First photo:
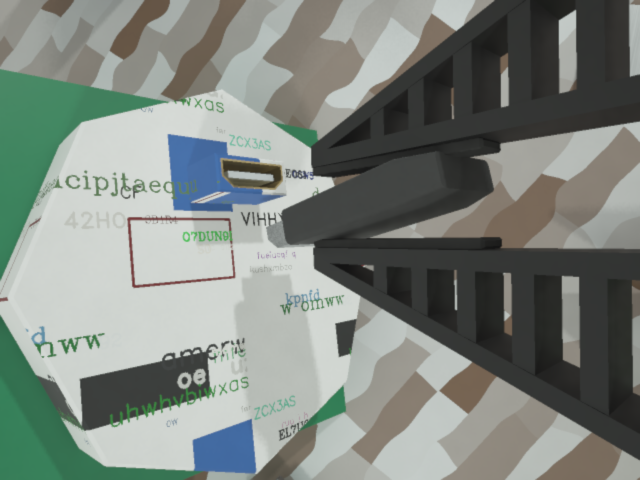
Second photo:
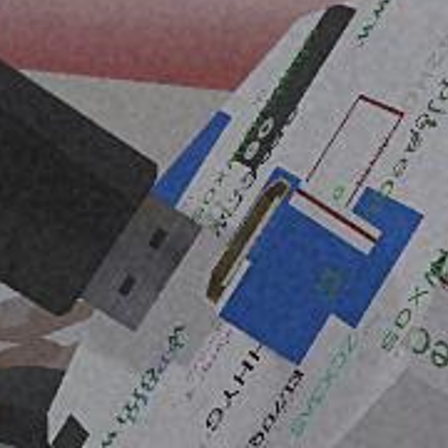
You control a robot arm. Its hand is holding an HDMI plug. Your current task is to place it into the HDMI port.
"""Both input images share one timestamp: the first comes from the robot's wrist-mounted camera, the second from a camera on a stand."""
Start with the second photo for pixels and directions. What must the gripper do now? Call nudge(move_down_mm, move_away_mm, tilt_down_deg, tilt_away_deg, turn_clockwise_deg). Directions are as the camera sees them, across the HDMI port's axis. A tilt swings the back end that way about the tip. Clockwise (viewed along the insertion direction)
nudge(-8.3, -13.3, 1, 6, 0)

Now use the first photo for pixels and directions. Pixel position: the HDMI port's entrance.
(253, 175)

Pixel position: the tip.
(293, 237)

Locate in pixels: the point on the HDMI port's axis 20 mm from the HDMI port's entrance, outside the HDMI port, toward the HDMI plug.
(319, 149)

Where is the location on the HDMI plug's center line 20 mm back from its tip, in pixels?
(359, 212)

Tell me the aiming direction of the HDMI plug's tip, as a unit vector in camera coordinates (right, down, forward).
[-0.66, 0.22, 0.72]

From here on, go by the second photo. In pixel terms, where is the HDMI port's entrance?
(245, 238)

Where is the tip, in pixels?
(163, 274)

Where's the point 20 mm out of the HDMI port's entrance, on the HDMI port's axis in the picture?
(100, 145)

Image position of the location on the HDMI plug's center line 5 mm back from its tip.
(130, 253)

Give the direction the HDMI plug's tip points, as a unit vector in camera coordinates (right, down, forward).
[0.71, 0.56, 0.43]

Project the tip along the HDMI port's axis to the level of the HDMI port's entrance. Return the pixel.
(166, 276)

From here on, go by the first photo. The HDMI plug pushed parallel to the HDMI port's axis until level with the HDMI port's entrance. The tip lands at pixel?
(292, 237)
